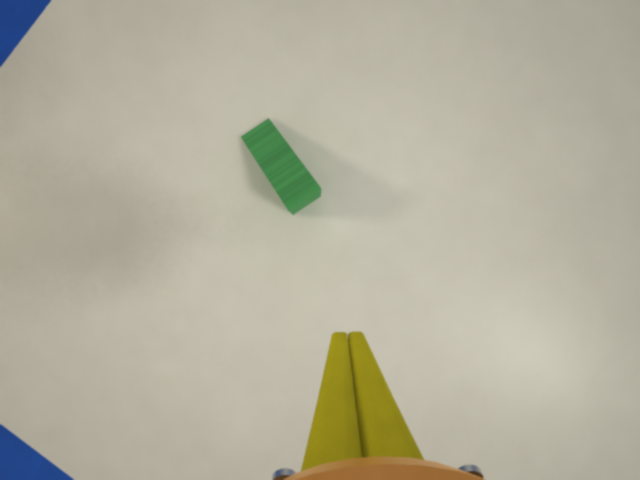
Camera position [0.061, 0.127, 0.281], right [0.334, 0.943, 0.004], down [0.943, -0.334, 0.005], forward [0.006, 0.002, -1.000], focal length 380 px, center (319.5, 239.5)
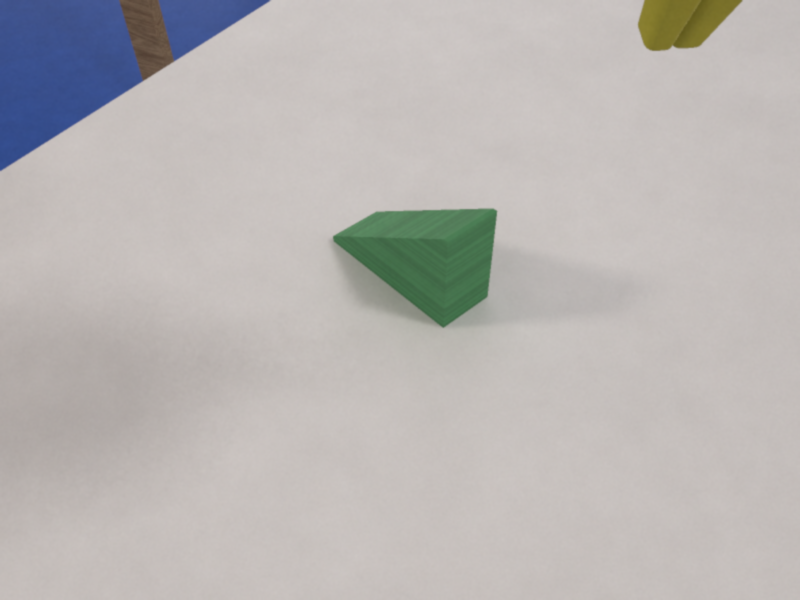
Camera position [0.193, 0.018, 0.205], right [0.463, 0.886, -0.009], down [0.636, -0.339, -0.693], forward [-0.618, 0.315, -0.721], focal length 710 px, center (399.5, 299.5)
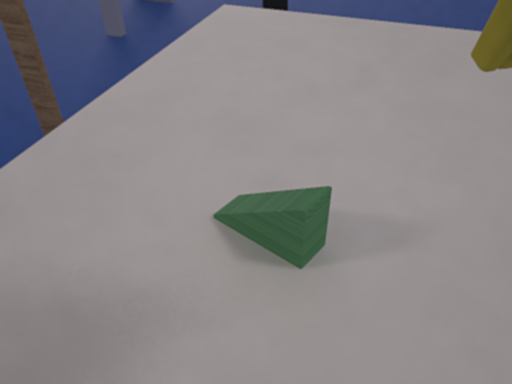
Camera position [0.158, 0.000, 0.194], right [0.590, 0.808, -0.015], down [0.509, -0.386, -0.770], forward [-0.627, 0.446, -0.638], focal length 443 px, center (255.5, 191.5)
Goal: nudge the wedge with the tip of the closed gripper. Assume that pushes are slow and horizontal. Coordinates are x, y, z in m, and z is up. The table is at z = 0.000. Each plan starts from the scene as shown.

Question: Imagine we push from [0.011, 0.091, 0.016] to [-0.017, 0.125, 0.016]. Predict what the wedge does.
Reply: It slides, and turns clockwise by about 40° (seen from above).

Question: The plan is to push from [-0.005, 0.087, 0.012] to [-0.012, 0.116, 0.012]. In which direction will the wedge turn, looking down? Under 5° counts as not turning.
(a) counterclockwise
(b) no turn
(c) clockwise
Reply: c

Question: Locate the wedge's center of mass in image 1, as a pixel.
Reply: [287, 175]

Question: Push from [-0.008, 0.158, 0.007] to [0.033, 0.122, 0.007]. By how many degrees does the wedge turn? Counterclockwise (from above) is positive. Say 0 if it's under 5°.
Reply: -45

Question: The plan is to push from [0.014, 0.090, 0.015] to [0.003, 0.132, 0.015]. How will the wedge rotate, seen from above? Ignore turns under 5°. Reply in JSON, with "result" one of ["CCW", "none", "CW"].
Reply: {"result": "CW"}

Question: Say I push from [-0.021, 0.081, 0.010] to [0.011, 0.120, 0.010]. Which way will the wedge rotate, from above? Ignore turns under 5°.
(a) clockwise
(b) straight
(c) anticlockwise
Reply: a

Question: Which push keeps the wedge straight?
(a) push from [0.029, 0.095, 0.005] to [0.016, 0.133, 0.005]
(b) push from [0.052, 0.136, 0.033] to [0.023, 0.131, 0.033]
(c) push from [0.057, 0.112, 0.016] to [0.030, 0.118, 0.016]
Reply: (c)
